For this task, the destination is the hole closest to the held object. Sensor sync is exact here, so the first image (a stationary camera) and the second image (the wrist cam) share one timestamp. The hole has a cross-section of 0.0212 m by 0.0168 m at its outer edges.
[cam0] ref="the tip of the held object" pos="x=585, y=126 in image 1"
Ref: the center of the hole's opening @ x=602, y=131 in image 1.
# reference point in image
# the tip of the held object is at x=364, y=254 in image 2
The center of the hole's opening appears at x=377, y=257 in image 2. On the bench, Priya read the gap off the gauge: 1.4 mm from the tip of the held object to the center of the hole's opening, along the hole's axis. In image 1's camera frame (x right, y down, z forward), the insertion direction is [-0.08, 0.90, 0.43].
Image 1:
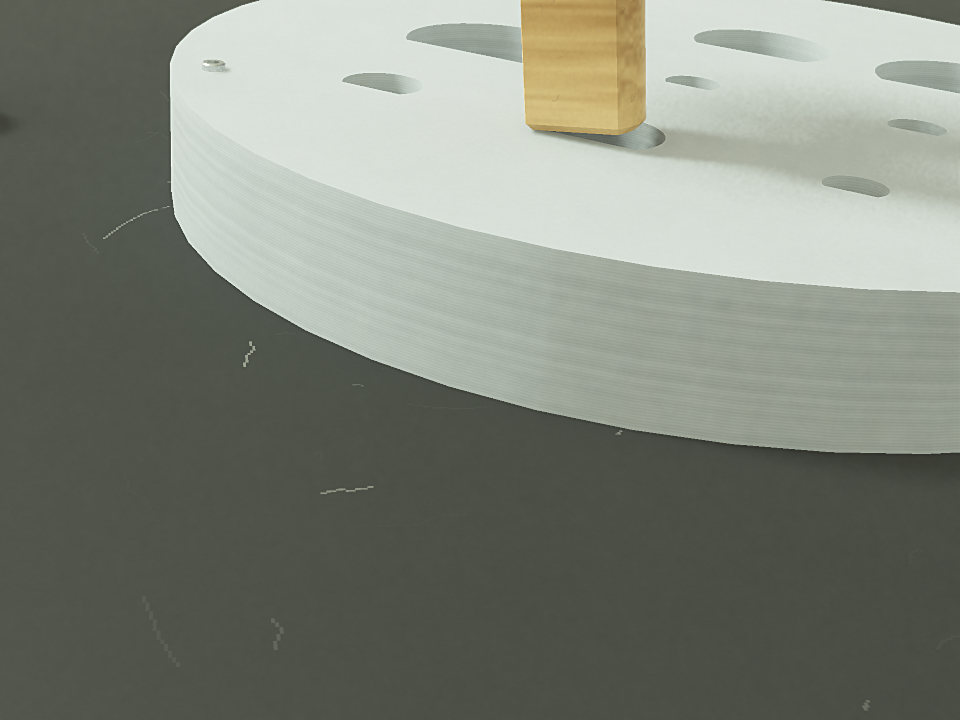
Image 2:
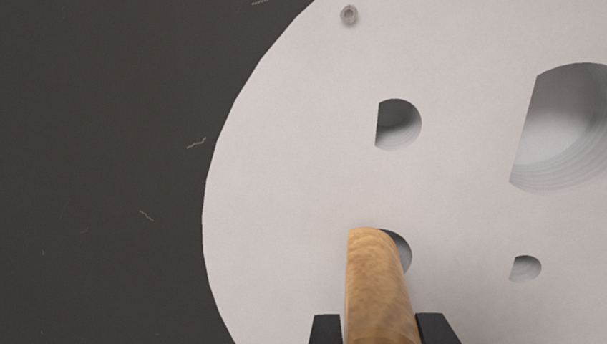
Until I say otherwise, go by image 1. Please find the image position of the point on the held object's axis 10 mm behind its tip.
x=584, y=66

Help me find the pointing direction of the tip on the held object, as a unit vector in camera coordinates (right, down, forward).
[0.05, 0.93, 0.37]

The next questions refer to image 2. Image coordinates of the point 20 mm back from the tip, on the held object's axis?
x=368, y=293

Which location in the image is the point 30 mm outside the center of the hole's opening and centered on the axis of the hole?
x=385, y=334

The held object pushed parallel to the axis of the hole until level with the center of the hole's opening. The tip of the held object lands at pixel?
x=364, y=252

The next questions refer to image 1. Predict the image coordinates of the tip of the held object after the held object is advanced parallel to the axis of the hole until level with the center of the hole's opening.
x=584, y=134

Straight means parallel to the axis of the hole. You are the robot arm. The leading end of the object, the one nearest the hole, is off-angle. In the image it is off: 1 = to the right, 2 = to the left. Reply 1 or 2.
1

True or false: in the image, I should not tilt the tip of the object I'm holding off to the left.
False

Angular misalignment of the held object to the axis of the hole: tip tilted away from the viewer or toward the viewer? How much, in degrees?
3 deg toward

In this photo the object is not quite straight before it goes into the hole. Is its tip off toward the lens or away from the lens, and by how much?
Toward the lens, 3°
